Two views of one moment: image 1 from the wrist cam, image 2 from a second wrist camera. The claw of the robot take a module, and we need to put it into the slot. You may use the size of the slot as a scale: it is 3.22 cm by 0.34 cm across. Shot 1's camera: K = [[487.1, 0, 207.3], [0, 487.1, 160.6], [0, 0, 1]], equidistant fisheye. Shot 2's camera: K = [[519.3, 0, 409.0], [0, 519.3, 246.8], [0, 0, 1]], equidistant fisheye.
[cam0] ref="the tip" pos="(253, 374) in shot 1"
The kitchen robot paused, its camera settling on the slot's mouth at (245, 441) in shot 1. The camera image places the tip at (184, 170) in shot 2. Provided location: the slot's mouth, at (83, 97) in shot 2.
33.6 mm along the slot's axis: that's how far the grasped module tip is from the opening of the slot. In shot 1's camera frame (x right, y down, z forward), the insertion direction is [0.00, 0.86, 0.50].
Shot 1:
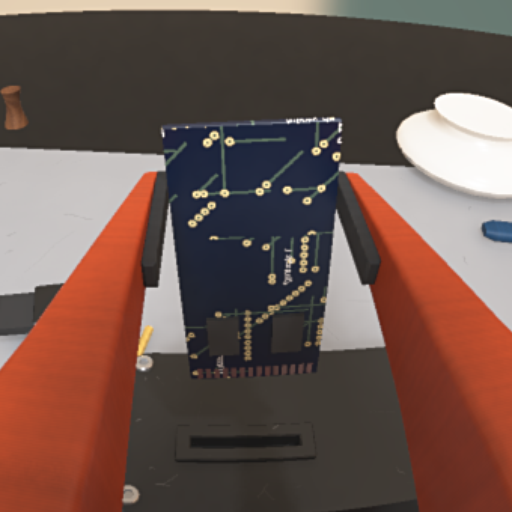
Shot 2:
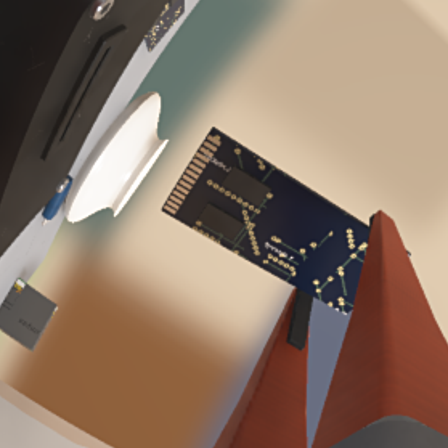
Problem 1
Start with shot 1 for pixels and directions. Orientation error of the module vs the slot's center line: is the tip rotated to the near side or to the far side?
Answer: Near side
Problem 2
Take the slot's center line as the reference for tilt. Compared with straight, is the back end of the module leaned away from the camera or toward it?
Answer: Away from the camera
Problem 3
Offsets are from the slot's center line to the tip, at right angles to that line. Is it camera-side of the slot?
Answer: No.
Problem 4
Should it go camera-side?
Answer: Yes.
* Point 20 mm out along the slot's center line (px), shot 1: (250, 408)
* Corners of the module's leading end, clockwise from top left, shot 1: (191, 374), (315, 367), (316, 372), (191, 379)
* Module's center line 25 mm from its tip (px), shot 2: (263, 218)
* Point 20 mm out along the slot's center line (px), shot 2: (141, 142)
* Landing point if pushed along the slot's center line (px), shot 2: (86, 95)
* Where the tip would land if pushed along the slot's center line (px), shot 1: (246, 436)
